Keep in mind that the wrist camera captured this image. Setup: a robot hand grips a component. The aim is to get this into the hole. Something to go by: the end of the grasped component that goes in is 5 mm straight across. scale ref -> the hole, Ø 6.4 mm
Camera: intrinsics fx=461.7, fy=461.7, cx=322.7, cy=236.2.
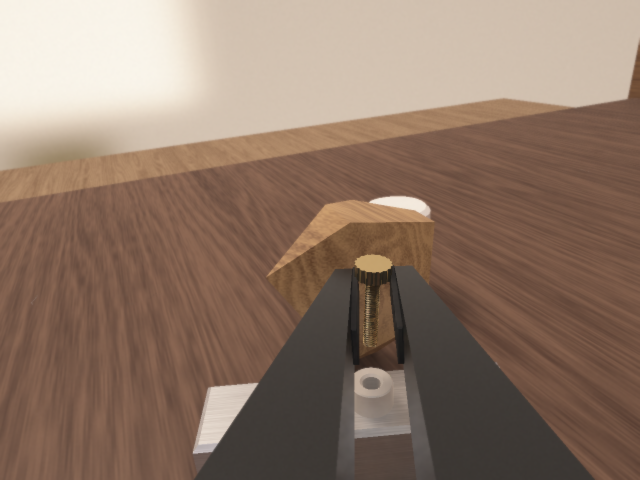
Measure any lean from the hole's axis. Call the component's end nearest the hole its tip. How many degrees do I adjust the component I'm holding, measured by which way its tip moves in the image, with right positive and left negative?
3°
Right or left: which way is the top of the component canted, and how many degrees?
Right, 3 degrees
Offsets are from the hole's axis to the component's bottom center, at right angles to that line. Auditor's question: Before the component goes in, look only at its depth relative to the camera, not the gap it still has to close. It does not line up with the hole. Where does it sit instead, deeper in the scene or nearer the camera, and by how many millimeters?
Deeper in the scene, 4.5 mm
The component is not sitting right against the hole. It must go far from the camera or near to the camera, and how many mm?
Near to the camera, by 4.5 mm.
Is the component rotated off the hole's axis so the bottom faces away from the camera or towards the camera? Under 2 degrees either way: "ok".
ok
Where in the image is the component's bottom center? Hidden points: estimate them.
(370, 343)
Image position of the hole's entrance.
(371, 381)
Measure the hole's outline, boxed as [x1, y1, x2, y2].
[362, 375, 380, 387]
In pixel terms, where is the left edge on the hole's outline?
(362, 381)
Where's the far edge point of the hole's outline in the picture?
(371, 375)
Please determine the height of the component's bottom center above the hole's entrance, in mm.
12.7 mm
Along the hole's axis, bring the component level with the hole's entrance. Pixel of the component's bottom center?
(370, 372)
